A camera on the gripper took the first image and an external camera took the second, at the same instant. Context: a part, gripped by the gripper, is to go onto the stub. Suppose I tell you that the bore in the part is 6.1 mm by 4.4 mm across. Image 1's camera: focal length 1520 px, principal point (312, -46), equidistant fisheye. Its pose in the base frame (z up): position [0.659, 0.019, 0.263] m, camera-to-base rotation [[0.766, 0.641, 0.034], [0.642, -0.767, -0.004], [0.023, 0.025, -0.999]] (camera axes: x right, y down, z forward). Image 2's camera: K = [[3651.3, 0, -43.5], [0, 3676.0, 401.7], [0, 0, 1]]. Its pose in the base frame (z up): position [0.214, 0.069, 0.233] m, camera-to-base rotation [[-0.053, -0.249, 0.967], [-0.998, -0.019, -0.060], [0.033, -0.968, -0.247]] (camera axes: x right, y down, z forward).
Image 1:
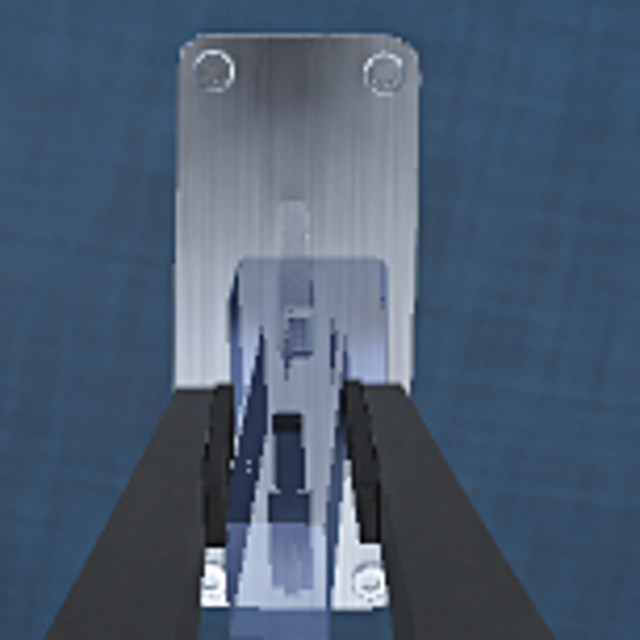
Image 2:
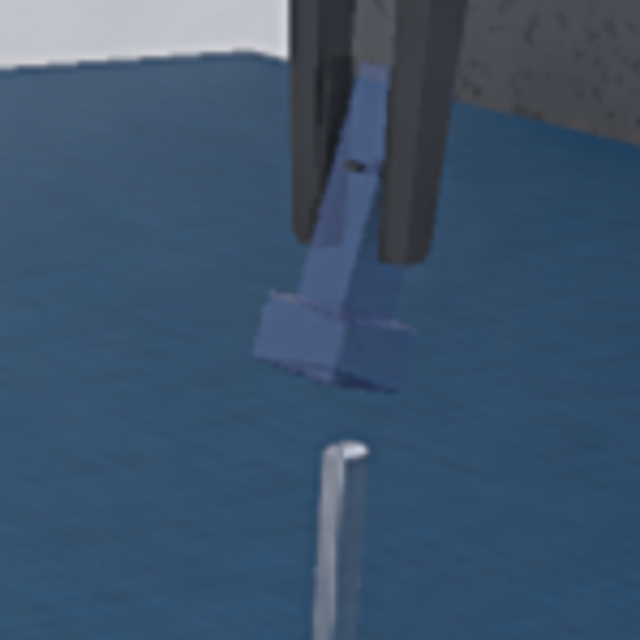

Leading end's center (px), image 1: (313, 329)
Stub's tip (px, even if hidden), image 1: (297, 335)
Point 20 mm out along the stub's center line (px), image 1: (300, 392)
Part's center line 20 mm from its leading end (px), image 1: (298, 434)
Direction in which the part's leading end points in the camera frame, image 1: [0.07, -0.24, 0.97]
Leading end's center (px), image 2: (325, 375)
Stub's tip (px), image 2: (346, 445)
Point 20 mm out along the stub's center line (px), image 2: (355, 300)
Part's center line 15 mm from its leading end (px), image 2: (355, 267)
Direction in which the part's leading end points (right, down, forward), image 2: [-0.25, 0.95, 0.16]
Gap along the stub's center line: 10.0 mm
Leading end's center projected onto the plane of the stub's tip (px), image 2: (321, 447)
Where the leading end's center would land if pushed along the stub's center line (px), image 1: (311, 304)
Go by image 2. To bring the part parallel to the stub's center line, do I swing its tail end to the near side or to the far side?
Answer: Near side
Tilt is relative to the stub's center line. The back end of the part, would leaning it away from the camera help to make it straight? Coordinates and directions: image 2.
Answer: No
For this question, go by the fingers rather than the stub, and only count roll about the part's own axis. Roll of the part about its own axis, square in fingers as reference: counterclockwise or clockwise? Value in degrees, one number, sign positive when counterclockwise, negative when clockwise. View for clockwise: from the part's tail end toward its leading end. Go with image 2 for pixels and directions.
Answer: +1
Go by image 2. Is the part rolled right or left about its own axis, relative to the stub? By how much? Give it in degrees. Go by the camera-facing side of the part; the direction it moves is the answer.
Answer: 2 degrees right
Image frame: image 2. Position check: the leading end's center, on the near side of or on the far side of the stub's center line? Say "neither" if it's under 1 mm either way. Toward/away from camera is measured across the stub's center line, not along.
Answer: Near side
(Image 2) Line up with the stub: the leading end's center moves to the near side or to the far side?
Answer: Far side
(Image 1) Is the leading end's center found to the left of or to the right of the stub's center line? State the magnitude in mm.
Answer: 1.7 mm right
